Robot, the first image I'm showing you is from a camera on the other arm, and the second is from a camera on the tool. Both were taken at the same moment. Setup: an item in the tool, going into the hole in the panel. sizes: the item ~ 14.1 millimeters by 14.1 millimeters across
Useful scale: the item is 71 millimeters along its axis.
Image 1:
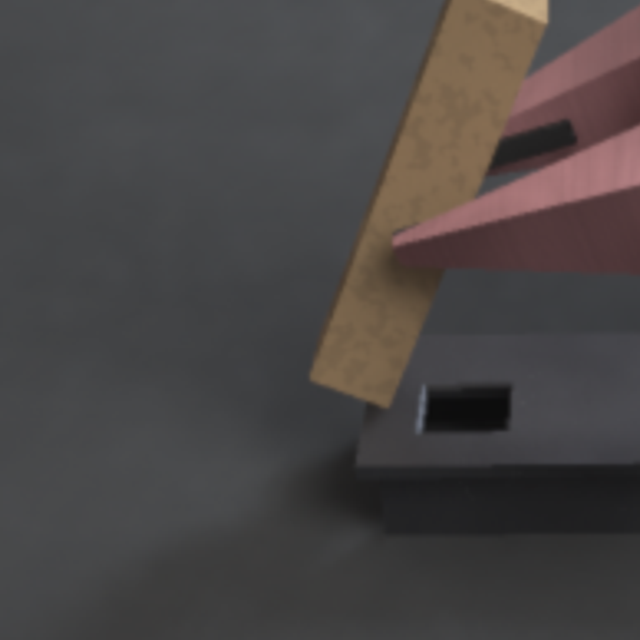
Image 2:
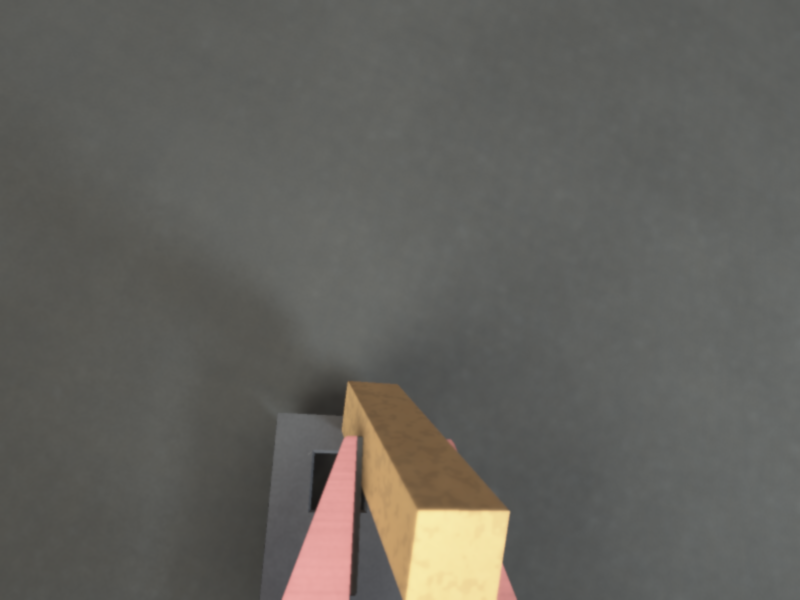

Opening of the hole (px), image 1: [465, 407]
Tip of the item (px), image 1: [353, 372]
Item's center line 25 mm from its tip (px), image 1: [401, 250]
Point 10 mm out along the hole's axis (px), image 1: [461, 355]
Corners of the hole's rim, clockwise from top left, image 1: [426, 386], [508, 385], [506, 429], [420, 430]
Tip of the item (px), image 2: [369, 407]
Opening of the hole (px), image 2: [339, 481]
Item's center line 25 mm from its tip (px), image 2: [389, 440]
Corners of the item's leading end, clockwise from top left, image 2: [347, 380], [397, 384], [391, 432], [341, 430]
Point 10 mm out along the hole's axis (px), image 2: [346, 481]
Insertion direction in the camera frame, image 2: [-0.27, 0.31, 0.91]
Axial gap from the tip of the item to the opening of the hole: 3.0 mm
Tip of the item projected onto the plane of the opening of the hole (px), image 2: [367, 408]
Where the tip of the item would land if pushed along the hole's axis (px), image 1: [354, 388]
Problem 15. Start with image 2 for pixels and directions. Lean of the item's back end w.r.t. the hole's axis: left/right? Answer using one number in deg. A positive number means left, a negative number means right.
0
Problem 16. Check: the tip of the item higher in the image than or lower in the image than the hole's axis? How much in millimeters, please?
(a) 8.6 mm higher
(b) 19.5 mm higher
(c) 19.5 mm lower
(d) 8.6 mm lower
b
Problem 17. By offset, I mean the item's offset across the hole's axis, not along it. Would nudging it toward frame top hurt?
Yes
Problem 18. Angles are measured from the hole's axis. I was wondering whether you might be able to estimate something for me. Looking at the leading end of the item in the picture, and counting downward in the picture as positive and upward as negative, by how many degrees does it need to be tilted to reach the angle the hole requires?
+24°
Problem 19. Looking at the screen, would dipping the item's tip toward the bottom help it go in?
Yes
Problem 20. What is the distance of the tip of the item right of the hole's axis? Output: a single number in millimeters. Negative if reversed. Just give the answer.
7.2
